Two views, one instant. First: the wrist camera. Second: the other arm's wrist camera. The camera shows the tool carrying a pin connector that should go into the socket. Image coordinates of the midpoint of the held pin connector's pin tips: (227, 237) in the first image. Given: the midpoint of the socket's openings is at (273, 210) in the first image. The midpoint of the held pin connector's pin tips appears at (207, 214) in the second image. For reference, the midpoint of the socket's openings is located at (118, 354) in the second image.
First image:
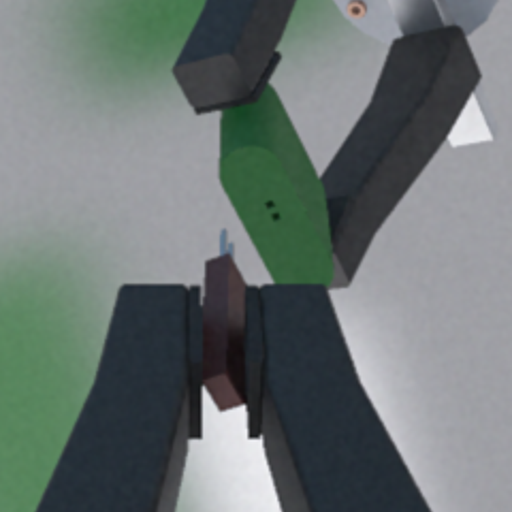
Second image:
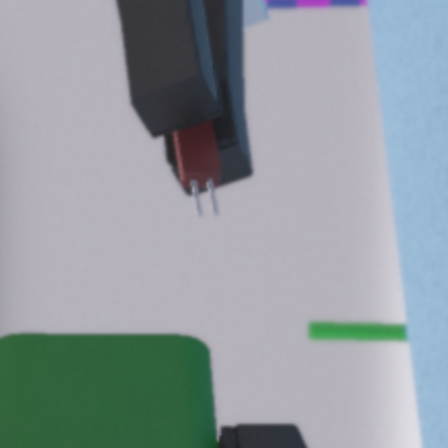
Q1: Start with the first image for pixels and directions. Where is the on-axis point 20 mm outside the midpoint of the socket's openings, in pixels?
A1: (276, 281)

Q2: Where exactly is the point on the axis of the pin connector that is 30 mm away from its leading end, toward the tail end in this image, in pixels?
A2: (222, 390)

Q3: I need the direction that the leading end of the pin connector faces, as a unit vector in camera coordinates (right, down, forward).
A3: [0.04, -0.52, 0.85]

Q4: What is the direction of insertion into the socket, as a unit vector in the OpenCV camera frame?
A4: [0.03, -0.47, 0.88]

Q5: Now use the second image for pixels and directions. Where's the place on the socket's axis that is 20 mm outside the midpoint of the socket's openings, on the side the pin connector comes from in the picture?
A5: (115, 245)

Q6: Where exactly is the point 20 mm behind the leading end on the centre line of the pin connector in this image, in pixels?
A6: (192, 129)

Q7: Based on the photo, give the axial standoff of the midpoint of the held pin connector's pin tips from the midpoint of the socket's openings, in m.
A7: 0.028 m

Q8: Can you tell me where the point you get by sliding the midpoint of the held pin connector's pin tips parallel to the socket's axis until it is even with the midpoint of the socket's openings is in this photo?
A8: (221, 359)

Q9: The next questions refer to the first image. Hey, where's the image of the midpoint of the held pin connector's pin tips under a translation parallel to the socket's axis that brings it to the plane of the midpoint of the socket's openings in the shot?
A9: (228, 143)

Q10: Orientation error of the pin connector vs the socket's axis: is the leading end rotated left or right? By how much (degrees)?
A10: right, 1°

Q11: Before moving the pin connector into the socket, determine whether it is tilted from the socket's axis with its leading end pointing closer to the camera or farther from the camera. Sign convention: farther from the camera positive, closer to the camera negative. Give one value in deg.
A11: -4

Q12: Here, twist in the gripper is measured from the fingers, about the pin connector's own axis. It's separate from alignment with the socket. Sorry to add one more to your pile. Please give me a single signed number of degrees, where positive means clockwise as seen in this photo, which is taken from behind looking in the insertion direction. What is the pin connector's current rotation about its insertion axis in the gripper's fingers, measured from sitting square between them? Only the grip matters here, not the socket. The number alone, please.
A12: -25

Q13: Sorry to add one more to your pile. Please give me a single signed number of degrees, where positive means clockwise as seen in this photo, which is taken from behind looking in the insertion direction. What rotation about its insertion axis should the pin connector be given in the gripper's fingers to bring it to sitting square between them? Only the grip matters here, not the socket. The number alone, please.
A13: 25

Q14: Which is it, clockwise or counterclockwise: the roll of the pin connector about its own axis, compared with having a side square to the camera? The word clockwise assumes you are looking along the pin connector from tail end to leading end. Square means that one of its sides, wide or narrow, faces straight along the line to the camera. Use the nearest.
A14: counterclockwise

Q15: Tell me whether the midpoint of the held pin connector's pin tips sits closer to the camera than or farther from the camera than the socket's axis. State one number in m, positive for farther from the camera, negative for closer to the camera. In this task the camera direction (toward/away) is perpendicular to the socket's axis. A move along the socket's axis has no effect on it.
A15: -0.013

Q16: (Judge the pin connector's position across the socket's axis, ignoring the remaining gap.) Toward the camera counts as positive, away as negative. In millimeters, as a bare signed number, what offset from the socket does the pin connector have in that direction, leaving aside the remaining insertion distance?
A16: 13

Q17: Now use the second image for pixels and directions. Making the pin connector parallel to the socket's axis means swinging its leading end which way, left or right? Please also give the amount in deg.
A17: left, 3°

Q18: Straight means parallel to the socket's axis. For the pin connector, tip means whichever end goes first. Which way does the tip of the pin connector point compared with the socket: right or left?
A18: Right
